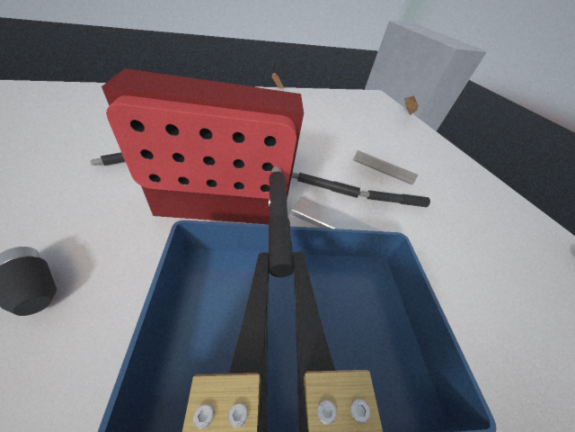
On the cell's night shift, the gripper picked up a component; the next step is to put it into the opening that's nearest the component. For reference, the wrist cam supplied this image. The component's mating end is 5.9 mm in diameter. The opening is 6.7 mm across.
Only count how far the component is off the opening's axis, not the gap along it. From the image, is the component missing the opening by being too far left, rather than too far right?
No
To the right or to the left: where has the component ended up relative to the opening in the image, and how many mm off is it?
To the right, 5.6 mm
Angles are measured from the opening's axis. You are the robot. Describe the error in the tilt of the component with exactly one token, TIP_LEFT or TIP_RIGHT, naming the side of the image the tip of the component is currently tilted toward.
TIP_LEFT
